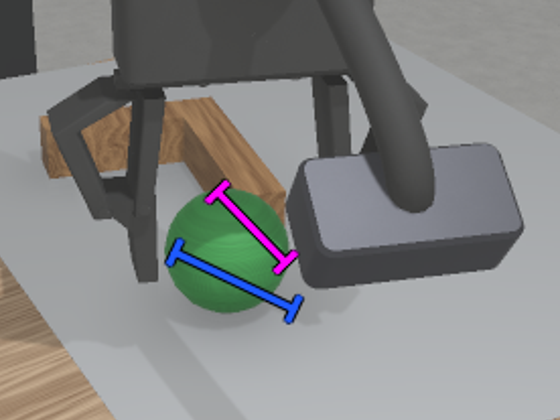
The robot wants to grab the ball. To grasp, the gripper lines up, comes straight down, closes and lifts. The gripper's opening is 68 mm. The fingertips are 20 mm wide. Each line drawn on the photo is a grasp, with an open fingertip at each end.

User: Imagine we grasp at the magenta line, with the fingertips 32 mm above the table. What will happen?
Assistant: It's held firmly, and lifts cleanly.
